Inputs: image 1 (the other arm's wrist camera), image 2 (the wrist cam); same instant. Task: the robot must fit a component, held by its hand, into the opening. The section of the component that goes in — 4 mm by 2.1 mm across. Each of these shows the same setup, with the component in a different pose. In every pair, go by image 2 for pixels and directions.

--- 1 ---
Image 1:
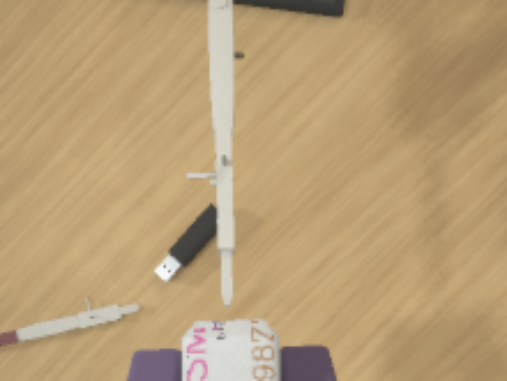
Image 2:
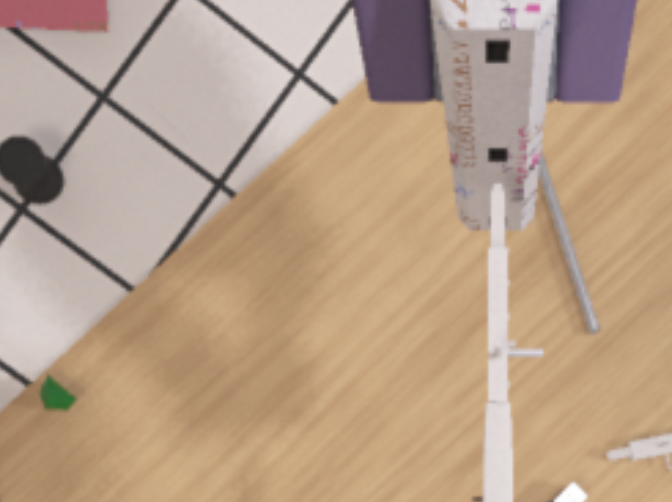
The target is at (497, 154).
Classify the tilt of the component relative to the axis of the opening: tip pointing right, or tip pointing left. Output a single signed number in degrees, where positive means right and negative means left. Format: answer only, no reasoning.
0

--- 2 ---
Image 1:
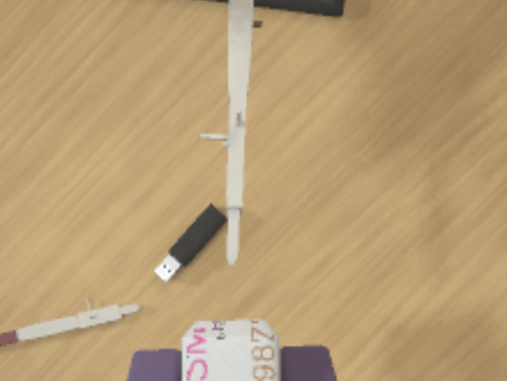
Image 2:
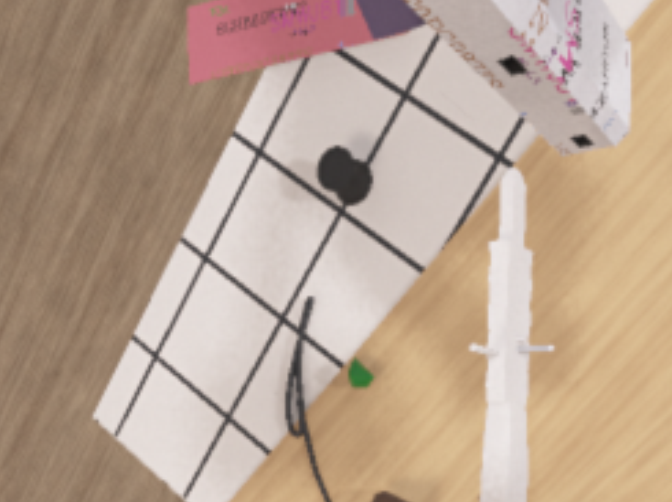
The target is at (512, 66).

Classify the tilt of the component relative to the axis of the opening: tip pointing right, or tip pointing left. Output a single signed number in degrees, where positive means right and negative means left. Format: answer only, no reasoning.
2

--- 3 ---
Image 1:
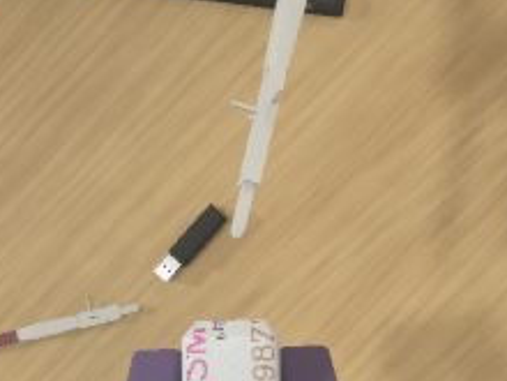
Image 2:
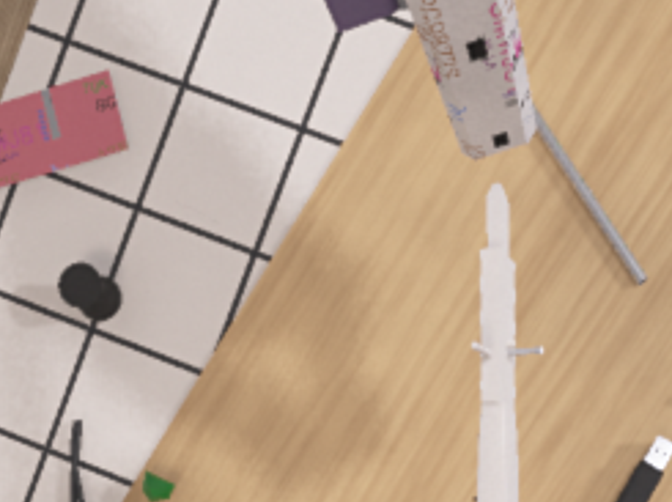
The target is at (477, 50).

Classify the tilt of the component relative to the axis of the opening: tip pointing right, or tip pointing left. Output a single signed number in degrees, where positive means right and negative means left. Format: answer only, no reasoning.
15

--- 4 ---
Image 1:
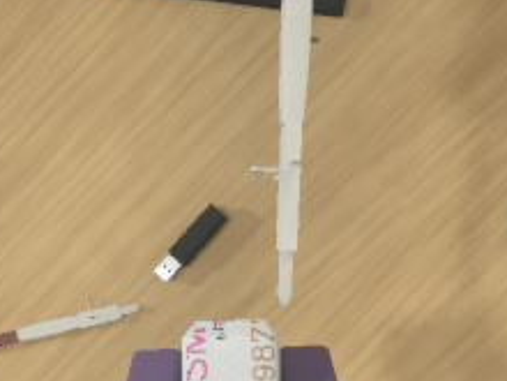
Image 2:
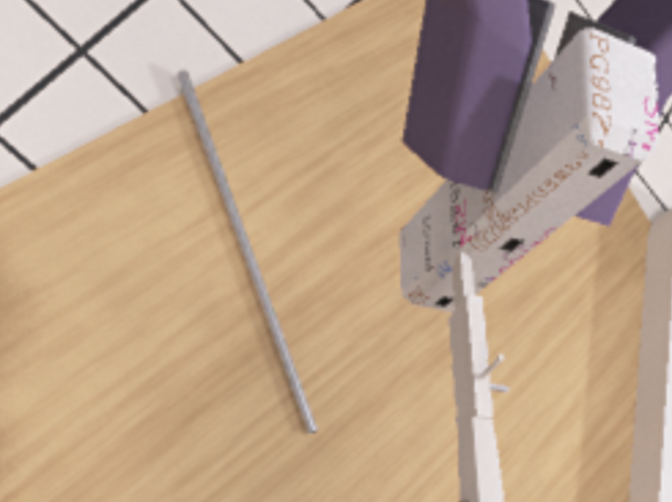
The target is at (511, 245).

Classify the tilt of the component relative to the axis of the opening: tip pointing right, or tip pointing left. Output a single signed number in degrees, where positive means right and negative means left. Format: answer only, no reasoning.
-3
